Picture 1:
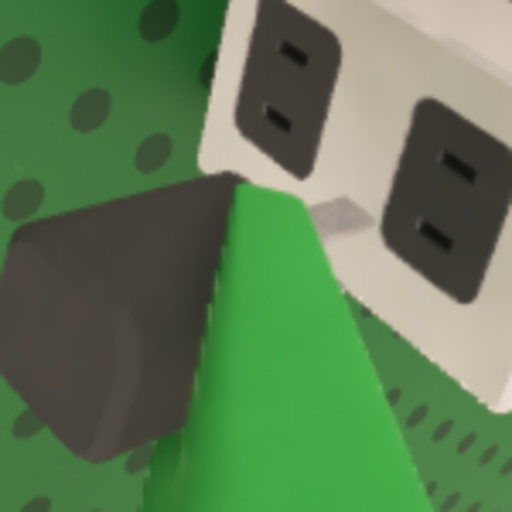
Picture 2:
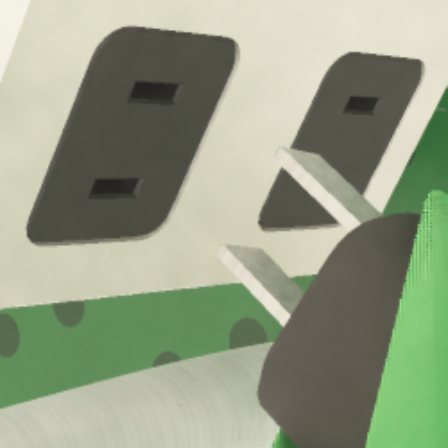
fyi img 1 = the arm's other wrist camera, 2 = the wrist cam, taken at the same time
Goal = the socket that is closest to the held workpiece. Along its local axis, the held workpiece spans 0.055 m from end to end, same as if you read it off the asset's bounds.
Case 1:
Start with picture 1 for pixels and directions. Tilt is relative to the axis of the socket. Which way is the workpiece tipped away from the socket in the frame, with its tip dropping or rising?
rising
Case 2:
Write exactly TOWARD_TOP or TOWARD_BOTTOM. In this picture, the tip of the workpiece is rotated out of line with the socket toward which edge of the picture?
TOWARD_TOP
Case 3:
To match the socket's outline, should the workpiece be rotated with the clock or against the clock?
against
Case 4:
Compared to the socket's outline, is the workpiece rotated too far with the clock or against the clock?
with
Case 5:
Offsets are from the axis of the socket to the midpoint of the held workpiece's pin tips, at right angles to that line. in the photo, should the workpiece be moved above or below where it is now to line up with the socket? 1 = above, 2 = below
1
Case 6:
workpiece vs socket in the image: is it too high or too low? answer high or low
low
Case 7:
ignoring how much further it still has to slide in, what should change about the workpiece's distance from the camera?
make it closer
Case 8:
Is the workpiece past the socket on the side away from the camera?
Yes
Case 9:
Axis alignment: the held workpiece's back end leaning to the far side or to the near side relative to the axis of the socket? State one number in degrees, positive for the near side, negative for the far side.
5.2
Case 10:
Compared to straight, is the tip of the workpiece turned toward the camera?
No
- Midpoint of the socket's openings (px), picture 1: (445, 201)
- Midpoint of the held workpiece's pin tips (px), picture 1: (346, 245)
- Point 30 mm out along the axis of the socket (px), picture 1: (302, 242)
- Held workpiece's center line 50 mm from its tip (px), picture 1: (82, 336)
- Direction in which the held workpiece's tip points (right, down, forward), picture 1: [0.70, -0.24, 0.67]
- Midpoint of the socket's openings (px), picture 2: (136, 141)
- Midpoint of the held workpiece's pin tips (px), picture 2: (265, 202)
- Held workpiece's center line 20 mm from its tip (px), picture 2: (379, 317)
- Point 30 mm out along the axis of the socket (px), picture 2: (311, 291)
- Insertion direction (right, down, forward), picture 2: [-0.70, -0.58, 0.41]
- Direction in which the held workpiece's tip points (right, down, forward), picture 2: [-0.63, -0.62, 0.46]
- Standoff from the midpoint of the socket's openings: 19.0 mm
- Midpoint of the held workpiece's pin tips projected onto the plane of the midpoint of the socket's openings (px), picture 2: (155, 111)
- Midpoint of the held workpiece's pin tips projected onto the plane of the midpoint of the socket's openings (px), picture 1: (432, 219)
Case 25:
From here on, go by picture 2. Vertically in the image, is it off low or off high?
High
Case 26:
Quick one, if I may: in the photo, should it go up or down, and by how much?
Down, 4.1 mm
